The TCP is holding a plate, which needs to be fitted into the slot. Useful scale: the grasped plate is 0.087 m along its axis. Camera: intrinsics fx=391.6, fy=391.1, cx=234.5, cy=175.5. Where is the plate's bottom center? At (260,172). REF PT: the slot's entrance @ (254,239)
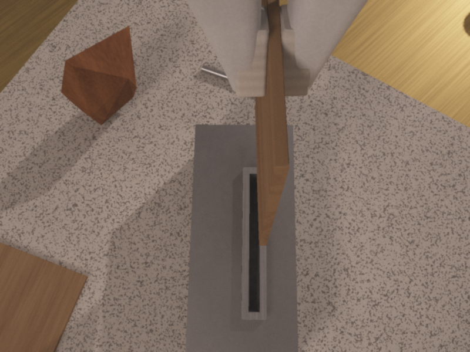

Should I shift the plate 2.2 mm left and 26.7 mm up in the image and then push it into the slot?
No. That move goes the wrong way. Tilt the plate's rear end 6° down in the image, pivoting on its bottom. Move the plate 2.2 mm left and 26.7 mm down in the image. Then guide it straight in.
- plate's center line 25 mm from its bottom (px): (262,149)
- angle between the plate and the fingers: 20°
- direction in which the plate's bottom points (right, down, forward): [0.02, 0.35, 0.94]
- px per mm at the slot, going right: 2.1
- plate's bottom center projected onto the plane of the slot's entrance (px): (258,185)
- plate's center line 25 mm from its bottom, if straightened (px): (263,155)
